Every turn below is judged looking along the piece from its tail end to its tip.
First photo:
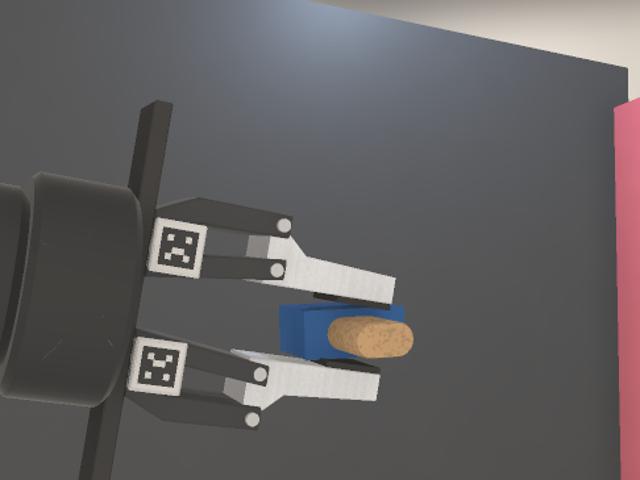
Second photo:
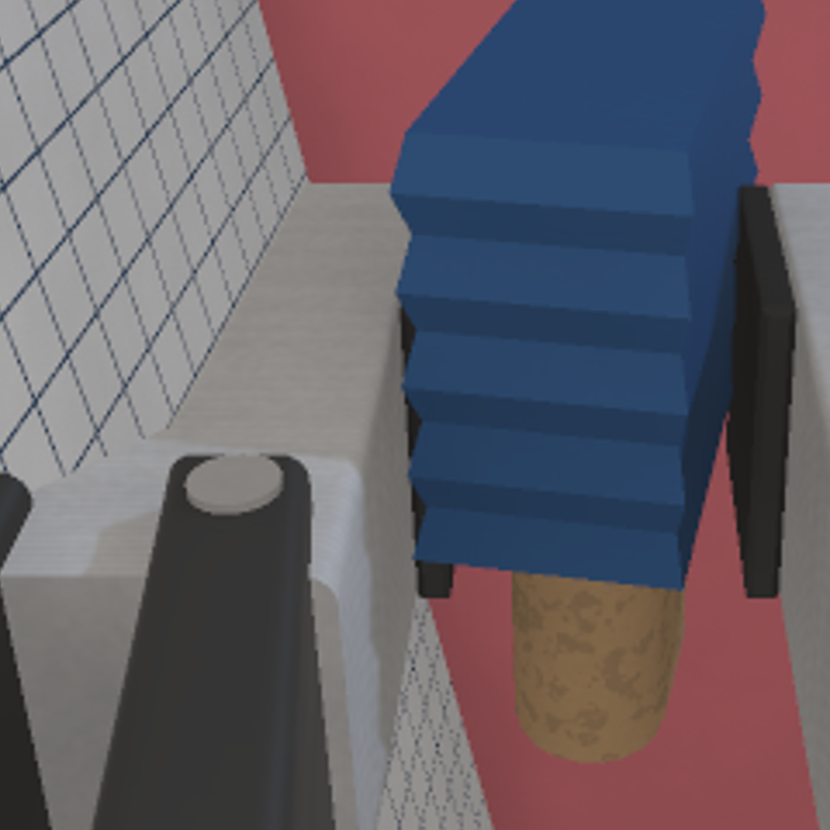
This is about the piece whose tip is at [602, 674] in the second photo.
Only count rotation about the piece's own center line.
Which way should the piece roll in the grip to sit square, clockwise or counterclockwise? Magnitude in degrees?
11° counterclockwise
